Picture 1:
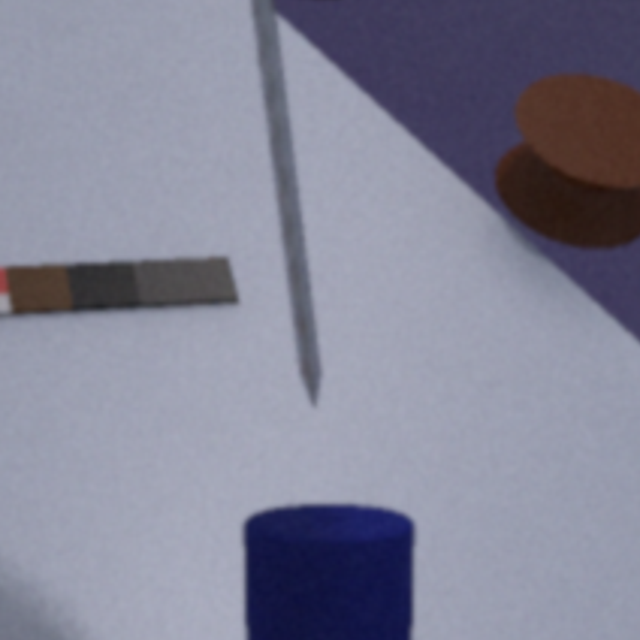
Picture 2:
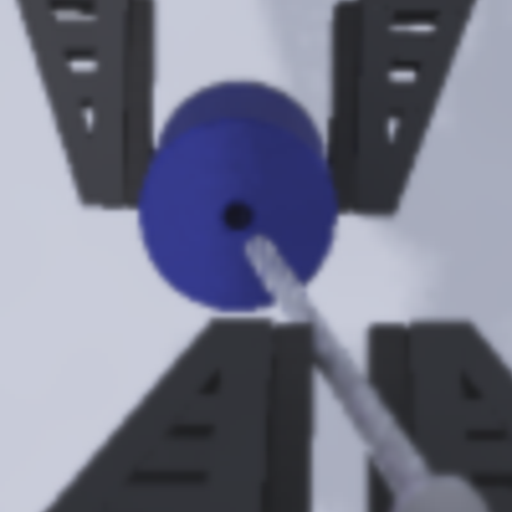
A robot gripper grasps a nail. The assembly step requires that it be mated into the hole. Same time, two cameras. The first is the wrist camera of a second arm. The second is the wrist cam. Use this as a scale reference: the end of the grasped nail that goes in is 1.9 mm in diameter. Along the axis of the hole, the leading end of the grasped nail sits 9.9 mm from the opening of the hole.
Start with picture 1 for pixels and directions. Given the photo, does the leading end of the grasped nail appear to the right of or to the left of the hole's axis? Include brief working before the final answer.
Tip at (314, 407), hole at (329, 519)
Gap along the axis ≈ 9.9 mm
Pushed straight in, it lands at (315, 519)
Its miss has a component of 13.8 px left
Scale that way ≈ 11.21 px/mm
Offset = 13.8 / 11.21 = 1.2 mm
Answer: Left
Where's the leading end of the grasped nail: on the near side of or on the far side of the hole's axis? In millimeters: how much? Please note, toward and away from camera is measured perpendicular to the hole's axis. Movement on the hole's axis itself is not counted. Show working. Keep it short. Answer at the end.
Tip at (314, 407), hole at (329, 519)
Gap along the axis ≈ 9.9 mm
Pushed straight in, it lands at (315, 519)
Its miss has a component of 0.1 px to the near side
Scale that way ≈ 2.29 px/mm
Offset = 0.1 / 2.29 = 0.0 mm
Answer: 0.0 mm
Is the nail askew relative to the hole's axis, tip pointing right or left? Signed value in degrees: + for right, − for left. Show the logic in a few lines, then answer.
Tip at (314, 407)
30 mm back along its center line: (266, 35)
If it were straight, that would be at (313, 32)
The difference has a component of 46.8 px left
At about 12.42 px/mm, that's 46.8 / 12.42 = 3.8 mm
Its back end leans asin(3.8 / 30) = 7° that way, so its tip points right
Answer: 7
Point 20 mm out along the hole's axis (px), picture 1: (329, 288)
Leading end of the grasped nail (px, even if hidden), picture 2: (254, 241)
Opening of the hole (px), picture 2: (238, 217)
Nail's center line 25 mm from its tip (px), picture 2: (306, 320)
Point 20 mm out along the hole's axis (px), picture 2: (236, 270)
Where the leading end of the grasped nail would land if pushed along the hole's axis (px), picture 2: (254, 216)
